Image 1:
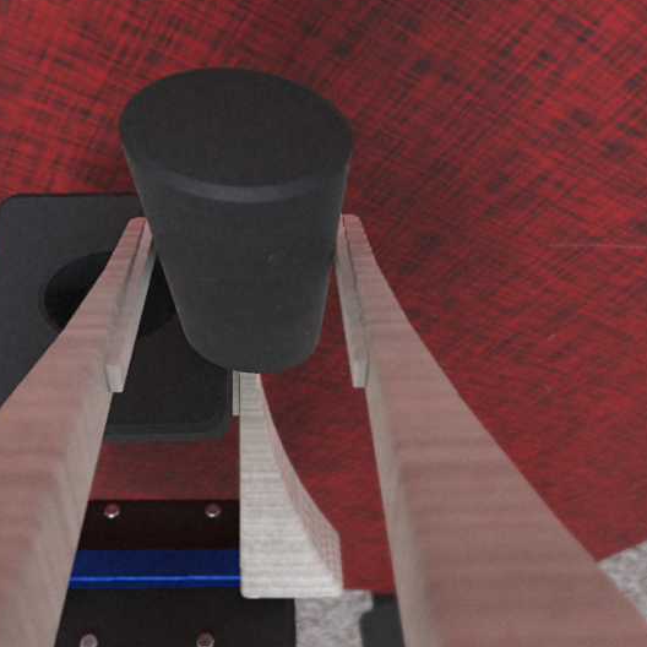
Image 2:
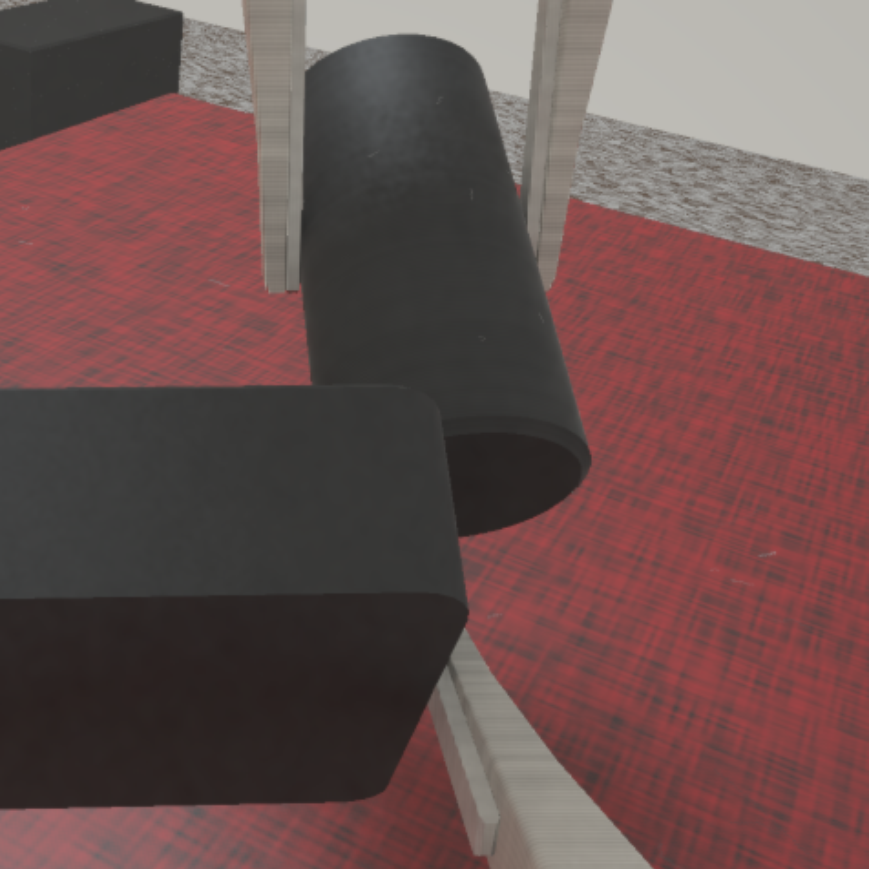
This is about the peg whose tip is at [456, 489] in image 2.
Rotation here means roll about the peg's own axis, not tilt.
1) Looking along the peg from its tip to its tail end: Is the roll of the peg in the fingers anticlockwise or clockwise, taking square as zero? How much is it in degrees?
Anticlockwise, 9°
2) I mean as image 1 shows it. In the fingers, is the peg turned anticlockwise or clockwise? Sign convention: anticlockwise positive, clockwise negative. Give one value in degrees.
-9
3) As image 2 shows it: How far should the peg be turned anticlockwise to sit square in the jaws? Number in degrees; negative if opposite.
-9
